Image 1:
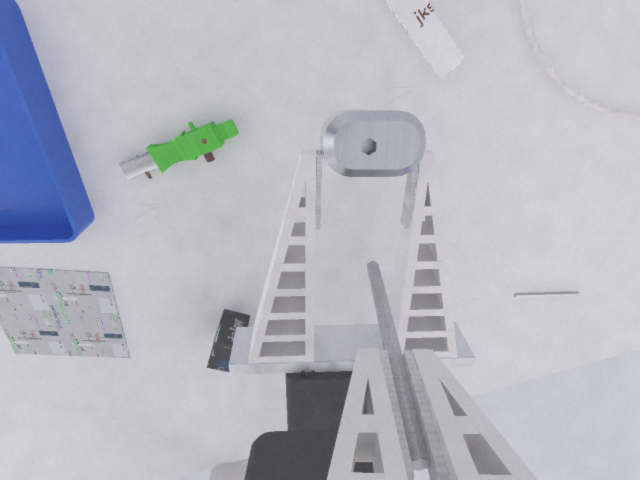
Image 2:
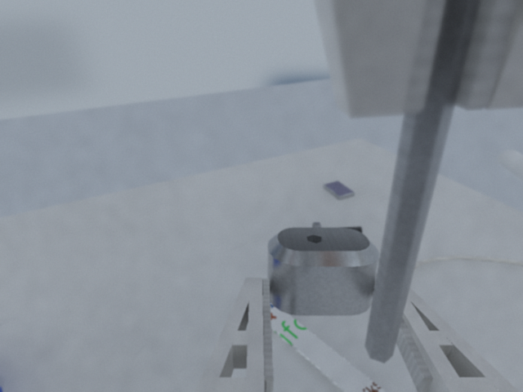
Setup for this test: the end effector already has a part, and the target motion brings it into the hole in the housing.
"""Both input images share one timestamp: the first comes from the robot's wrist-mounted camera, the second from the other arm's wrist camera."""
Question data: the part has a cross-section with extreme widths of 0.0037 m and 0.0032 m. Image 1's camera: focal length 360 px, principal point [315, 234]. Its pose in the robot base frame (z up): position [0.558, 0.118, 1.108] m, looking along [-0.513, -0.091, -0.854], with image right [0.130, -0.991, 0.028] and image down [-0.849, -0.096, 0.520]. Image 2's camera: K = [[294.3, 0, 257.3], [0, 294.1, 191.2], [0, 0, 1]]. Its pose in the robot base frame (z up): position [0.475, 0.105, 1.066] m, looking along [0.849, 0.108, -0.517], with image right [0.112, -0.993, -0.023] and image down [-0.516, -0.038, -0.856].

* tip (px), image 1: [372, 265]
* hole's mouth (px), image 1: [369, 146]
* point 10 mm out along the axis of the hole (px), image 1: [377, 151]
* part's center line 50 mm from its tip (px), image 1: [412, 435]
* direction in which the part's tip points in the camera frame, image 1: [0.01, -0.47, 0.88]
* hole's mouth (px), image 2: [314, 238]
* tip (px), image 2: [378, 351]
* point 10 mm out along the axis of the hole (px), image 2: [317, 200]
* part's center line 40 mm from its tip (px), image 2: [447, 17]
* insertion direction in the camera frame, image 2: [0.00, 0.94, 0.33]
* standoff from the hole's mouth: 0.4 mm
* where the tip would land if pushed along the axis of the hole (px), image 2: [377, 353]
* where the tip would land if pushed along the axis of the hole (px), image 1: [372, 265]

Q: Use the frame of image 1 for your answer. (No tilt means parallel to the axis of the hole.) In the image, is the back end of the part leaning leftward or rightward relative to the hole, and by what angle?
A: Leftward, 4°

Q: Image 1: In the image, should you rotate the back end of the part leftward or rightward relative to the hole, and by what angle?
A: Rightward, 4°

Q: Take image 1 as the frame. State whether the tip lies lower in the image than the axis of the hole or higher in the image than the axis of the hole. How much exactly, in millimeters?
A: lower, 32.9 mm

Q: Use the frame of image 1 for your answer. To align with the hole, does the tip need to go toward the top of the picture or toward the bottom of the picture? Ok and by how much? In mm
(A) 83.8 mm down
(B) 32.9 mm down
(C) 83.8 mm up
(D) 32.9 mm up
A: D

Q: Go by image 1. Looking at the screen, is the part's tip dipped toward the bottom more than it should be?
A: No

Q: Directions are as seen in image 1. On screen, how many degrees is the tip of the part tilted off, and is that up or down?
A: 8°, up

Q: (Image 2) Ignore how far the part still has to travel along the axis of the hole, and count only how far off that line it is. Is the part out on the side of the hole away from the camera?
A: No
